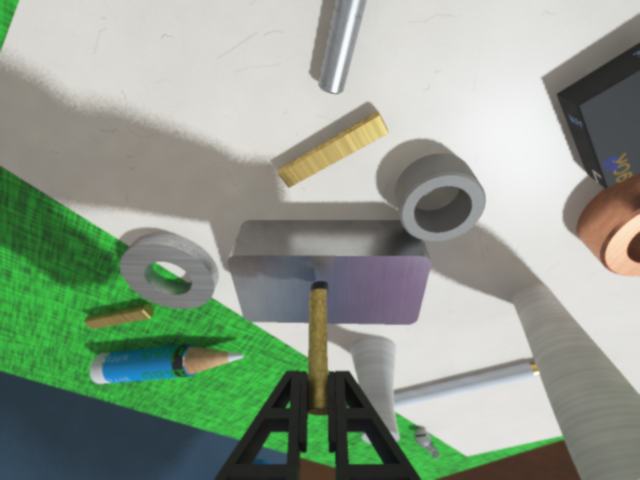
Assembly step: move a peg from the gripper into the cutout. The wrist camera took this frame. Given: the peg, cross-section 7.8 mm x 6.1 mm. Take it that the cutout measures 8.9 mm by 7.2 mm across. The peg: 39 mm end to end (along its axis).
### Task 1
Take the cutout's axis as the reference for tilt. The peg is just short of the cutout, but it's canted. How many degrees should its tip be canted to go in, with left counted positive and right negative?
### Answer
-3°
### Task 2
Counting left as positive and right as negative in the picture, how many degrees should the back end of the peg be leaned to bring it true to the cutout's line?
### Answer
3°
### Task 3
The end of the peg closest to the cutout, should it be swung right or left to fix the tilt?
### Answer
It should be swung right.
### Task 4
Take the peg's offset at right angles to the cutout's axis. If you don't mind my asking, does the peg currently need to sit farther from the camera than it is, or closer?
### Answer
farther
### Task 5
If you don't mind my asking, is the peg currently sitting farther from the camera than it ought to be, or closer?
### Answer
closer
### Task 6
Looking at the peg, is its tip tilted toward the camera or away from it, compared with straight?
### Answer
toward
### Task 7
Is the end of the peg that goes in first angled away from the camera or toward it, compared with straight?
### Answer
toward
